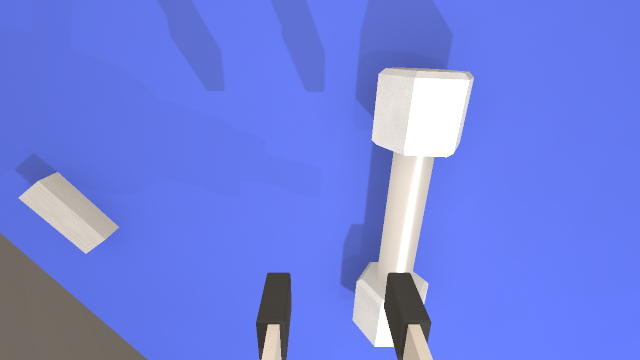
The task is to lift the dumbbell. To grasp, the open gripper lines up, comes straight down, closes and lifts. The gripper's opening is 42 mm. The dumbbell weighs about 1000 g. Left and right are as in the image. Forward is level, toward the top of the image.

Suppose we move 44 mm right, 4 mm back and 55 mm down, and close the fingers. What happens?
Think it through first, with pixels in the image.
Open fingertips: (369, 232) and (436, 232)
Their height above the table: 38 mm
Way in: clear.
Between the pads: nothing. They close 3 mm short of it.
Answer: The fingers miss it, and close on air.
